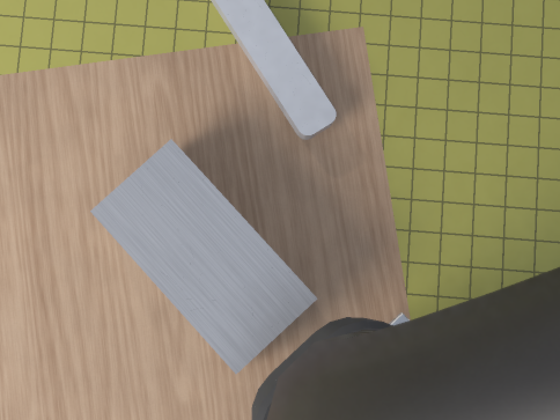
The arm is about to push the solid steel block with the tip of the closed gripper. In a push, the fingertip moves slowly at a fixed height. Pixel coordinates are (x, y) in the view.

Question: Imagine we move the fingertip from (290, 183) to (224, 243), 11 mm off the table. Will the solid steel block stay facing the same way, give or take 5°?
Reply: Yes.
